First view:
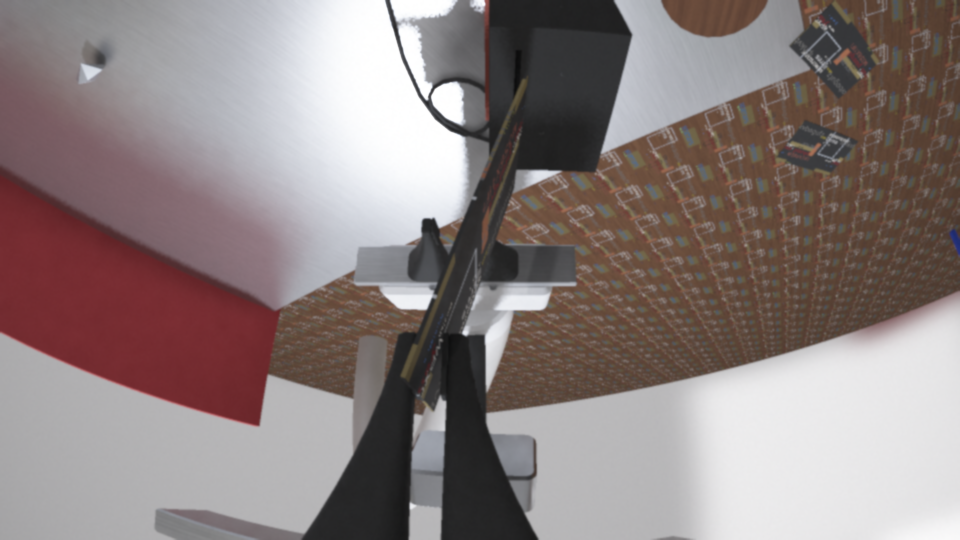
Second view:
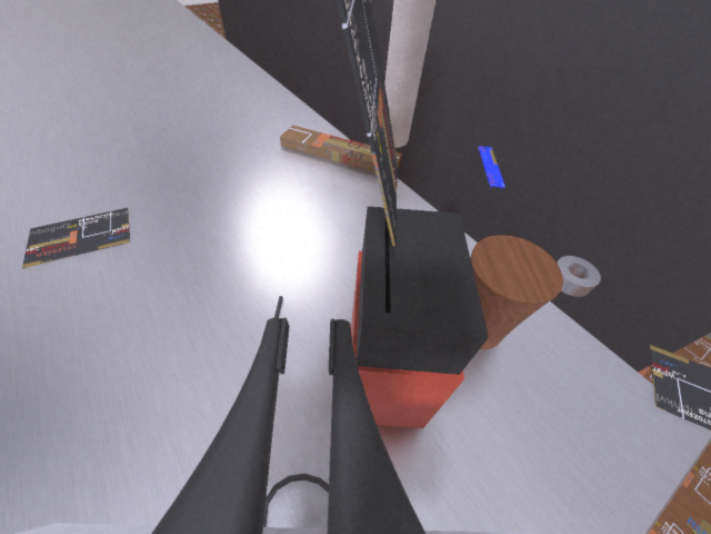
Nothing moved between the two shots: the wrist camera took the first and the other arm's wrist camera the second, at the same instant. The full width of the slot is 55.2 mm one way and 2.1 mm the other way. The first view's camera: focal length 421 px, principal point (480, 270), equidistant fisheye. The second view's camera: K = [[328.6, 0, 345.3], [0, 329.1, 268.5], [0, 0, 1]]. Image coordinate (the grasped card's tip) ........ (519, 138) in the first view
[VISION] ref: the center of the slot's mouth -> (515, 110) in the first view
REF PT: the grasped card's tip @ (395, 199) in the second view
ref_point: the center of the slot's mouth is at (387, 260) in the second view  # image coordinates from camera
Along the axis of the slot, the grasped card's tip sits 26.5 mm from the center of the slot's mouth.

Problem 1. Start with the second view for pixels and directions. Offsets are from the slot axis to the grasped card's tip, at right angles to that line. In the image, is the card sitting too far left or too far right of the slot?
Left
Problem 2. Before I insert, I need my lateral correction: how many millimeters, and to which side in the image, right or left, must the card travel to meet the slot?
2 mm, right
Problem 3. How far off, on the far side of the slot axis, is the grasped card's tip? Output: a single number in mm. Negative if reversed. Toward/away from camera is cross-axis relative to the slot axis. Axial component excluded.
+9
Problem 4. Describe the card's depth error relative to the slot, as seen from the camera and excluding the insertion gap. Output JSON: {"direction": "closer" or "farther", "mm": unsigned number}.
{"direction": "farther", "mm": 9}
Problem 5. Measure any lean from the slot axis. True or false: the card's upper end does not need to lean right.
false
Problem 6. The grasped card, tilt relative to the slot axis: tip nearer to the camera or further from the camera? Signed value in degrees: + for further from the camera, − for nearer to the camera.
+5.7
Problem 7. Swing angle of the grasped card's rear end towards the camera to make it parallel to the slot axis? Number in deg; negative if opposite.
-5.7
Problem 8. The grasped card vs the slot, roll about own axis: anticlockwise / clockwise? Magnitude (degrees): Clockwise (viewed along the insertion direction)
1.9° clockwise
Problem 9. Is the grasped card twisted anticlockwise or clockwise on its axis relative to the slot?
Clockwise
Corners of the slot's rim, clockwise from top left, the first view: (515, 50), (521, 50), (514, 159), (509, 158)
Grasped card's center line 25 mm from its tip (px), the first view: (497, 196)
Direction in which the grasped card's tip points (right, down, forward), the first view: [0.31, -0.86, 0.41]
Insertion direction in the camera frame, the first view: [0.02, -0.87, 0.49]
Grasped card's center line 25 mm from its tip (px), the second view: (385, 145)
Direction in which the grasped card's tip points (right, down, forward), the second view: [0.26, 0.59, 0.76]
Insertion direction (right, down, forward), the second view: [-0.04, 0.64, 0.77]
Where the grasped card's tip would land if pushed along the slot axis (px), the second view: (386, 244)
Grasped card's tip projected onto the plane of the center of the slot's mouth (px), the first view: (516, 90)
